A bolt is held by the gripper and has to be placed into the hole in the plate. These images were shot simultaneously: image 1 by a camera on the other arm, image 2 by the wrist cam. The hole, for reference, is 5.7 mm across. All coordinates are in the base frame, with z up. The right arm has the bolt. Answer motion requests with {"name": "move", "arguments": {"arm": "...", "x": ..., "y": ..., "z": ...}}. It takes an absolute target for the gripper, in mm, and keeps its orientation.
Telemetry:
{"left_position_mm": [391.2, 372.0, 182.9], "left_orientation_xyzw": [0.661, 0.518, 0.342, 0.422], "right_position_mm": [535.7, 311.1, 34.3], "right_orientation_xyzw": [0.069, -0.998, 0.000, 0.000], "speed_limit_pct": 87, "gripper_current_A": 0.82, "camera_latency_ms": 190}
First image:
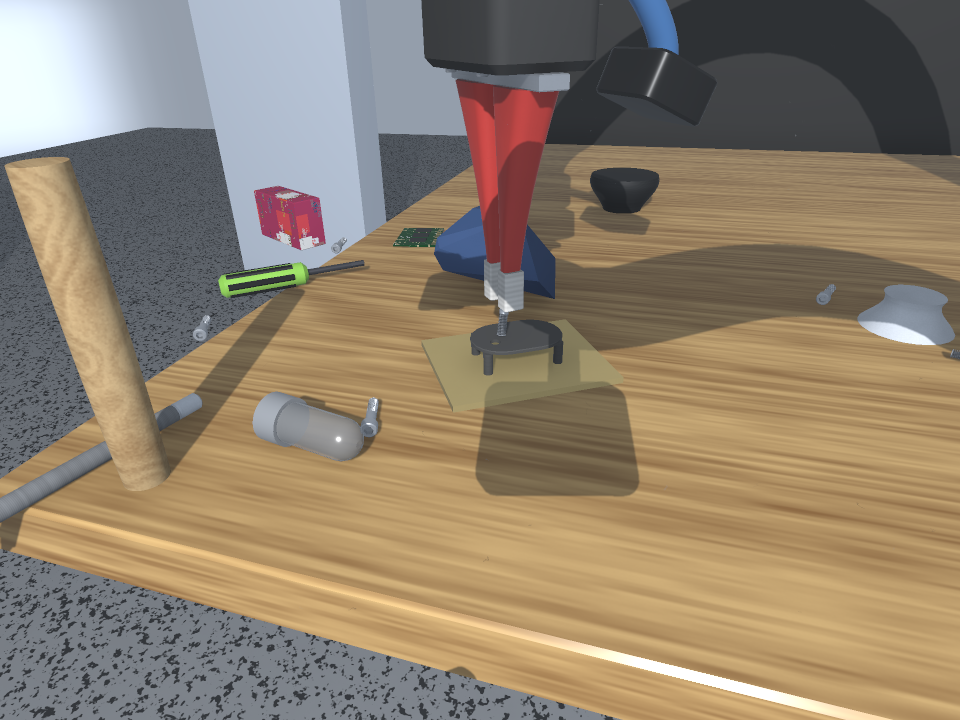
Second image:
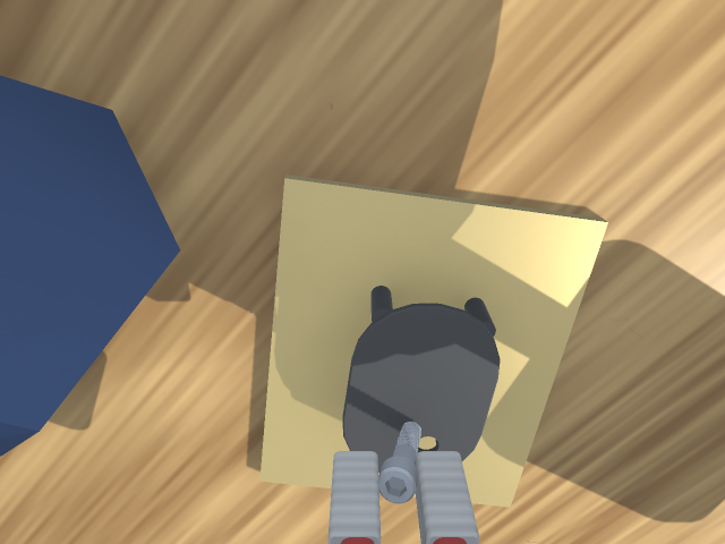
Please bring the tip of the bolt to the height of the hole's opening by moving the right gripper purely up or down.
{"name": "move", "arguments": {"arm": "right", "x": 535.7, "y": 311.1, "z": 33.4}}
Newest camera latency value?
190 ms
